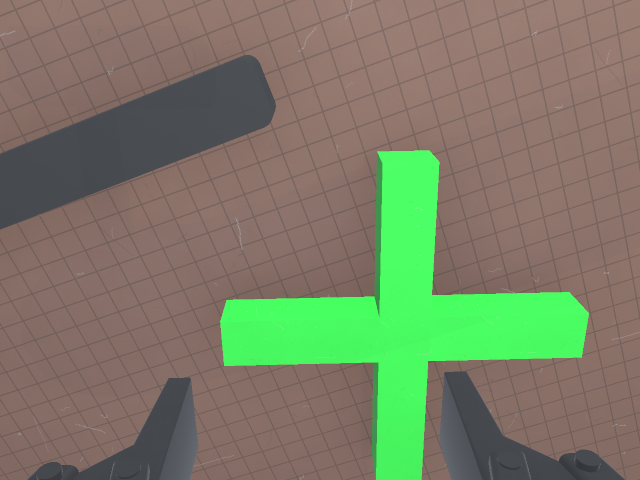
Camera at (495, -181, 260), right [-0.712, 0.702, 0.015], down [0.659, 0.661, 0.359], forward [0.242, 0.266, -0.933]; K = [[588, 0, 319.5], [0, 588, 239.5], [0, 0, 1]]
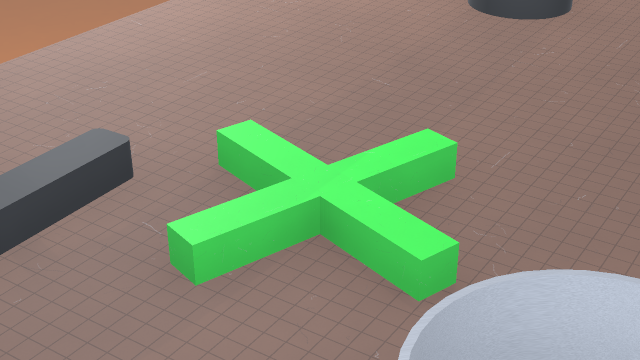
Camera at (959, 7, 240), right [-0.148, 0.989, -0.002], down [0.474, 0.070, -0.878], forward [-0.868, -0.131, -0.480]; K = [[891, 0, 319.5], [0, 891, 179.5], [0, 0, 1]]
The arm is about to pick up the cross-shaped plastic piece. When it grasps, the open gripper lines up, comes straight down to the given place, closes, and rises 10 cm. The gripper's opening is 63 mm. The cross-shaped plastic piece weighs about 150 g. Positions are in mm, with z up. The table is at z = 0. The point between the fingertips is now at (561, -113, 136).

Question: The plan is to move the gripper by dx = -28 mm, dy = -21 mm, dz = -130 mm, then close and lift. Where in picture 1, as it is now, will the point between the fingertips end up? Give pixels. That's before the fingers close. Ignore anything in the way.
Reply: (327, 159)

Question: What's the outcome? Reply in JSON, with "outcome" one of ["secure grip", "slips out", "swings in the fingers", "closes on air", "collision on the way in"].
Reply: {"outcome": "collision on the way in"}

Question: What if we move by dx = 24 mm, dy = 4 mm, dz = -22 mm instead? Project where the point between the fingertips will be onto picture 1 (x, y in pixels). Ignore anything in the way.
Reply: (270, 420)

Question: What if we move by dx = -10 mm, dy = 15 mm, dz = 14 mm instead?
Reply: (393, 461)
